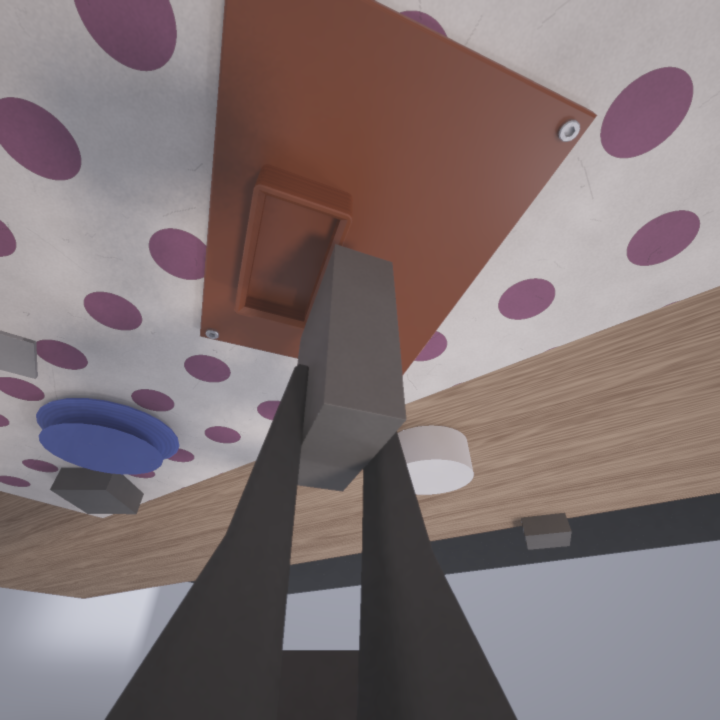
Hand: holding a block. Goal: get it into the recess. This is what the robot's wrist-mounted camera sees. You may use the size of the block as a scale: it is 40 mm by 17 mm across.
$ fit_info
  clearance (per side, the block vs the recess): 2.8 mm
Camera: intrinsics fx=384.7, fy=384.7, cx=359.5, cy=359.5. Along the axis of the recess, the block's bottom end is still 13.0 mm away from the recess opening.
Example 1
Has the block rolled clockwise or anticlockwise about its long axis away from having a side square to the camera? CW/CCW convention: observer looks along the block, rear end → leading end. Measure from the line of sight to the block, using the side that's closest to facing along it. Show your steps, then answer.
Across its leading end, its midline runs from (315, 296) to (367, 310)
Square to the camera, that would run from (314, 302) to (368, 305)
So it's rolled about 16° clockwise
Final answer: clockwise
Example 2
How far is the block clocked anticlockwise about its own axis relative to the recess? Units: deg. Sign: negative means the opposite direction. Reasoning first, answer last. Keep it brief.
Across its leading end, its midline runs from (315, 296) to (367, 310)
Matched to the recess, that would run from (315, 296) to (367, 310)
So it's rolled about 0°
Final answer: 0
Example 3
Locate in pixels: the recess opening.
(286, 271)
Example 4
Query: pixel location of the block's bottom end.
(342, 303)
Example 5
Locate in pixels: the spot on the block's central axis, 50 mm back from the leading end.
(335, 448)
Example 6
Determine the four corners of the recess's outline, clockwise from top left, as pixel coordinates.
(264, 197), (340, 223), (303, 325), (243, 309)
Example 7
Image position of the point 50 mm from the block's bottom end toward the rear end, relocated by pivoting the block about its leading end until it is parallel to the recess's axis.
(335, 448)
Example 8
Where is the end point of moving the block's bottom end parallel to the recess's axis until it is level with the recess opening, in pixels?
(343, 278)
